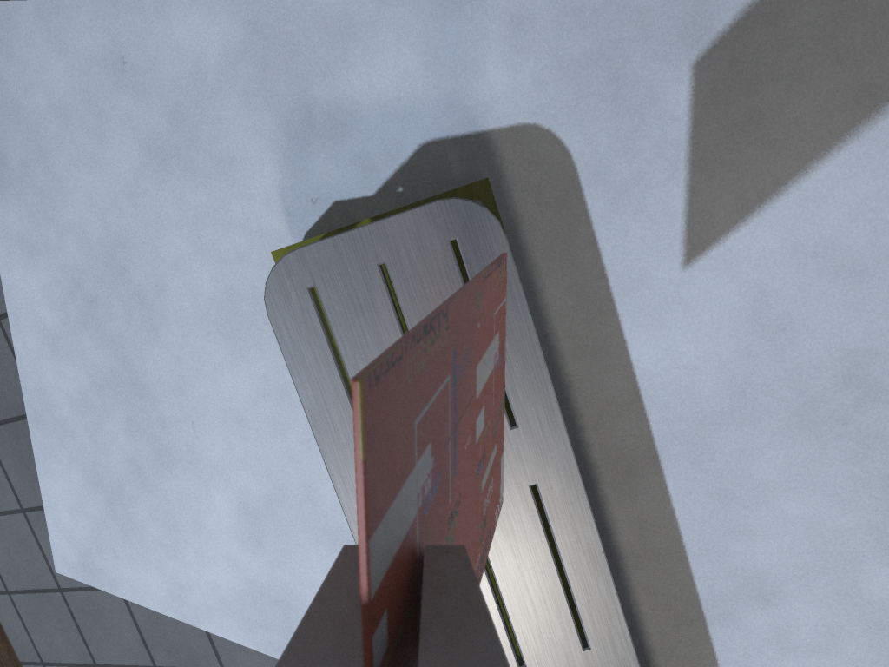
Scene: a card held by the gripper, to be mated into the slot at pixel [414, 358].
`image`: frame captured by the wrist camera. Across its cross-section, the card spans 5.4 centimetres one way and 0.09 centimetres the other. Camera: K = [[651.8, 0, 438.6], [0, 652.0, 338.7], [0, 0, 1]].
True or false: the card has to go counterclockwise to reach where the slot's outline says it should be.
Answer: True.
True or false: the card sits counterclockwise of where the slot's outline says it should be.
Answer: False.
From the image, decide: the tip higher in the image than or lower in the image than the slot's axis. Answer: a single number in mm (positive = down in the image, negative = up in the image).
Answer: -4.7
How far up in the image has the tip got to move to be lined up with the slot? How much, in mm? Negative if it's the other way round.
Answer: -4.7
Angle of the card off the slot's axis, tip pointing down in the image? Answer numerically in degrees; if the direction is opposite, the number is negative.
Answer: -3
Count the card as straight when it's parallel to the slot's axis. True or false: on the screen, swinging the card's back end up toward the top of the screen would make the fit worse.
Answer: False
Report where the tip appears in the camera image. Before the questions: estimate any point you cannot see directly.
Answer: [503, 382]
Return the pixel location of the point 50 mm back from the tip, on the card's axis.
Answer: [455, 492]
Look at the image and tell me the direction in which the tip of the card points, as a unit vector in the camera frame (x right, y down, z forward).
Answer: [0.22, -0.23, 0.95]
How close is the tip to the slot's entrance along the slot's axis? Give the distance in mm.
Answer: Can't tell exactly when looking along the axis: roughly 31 to 50 mm. A side view would help.
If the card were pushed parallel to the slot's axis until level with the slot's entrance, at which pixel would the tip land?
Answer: [490, 342]
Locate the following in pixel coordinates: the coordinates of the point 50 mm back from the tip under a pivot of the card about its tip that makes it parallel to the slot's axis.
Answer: [532, 478]
